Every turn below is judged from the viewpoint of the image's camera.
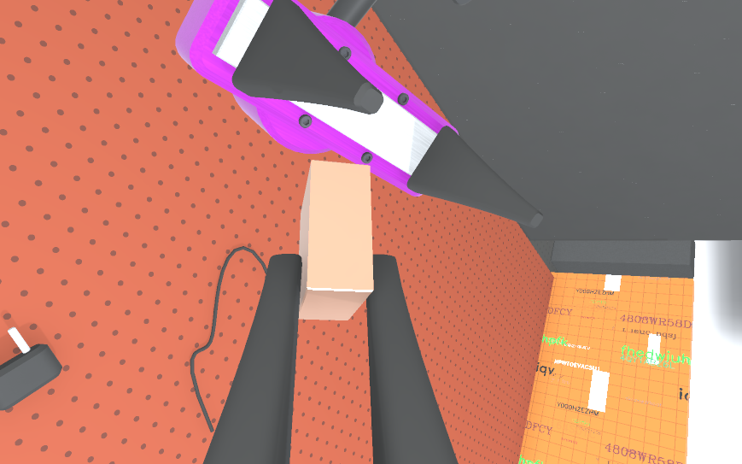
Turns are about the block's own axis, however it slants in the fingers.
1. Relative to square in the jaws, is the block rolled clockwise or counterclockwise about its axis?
clockwise
